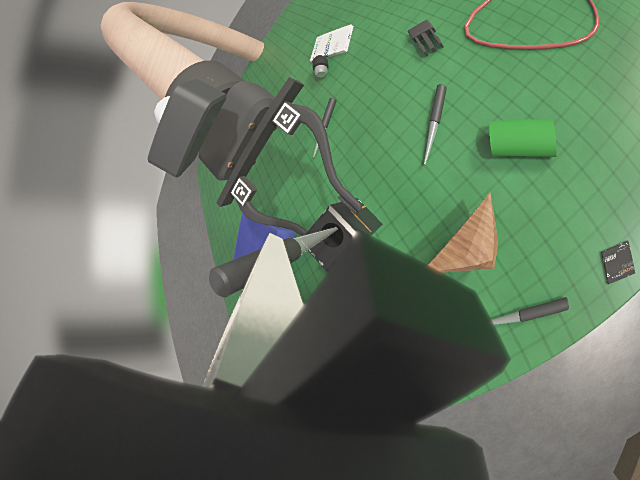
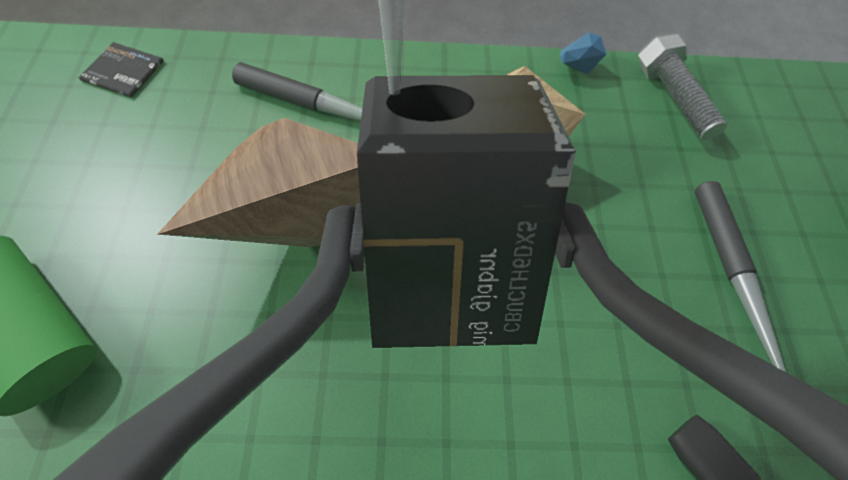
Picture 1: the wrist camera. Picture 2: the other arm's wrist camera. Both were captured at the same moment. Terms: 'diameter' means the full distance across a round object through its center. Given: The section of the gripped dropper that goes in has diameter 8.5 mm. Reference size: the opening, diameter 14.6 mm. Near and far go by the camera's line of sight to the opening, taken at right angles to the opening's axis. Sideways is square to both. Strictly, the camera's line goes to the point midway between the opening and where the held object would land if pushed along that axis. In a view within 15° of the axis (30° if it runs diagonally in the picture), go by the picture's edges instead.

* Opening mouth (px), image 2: [430, 101]
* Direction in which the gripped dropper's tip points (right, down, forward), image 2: [-0.01, 0.79, 0.61]
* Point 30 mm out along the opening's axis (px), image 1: [304, 248]

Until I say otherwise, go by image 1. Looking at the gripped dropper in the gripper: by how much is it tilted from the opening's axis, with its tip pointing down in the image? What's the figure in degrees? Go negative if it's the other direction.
0
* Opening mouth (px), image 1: [331, 235]

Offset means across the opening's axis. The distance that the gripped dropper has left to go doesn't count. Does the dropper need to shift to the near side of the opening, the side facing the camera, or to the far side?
far

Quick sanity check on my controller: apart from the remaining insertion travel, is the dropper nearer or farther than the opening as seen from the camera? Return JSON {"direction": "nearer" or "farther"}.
{"direction": "nearer"}
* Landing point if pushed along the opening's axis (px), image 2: [395, 103]
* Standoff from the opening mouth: 1.8 mm

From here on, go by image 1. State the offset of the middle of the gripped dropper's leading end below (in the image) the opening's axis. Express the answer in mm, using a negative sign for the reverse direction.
-2.2

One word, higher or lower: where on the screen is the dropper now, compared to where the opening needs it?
higher

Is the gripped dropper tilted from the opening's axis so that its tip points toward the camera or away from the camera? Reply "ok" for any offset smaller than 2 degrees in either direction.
ok
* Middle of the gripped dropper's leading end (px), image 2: [394, 92]
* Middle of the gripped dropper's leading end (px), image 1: [336, 228]
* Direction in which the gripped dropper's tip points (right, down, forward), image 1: [0.48, -0.23, 0.84]
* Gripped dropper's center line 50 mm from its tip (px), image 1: [282, 253]
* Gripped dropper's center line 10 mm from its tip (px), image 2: [393, 29]
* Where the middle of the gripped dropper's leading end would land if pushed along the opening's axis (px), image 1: [337, 228]

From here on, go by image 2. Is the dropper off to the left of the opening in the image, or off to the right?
It's off to the left.
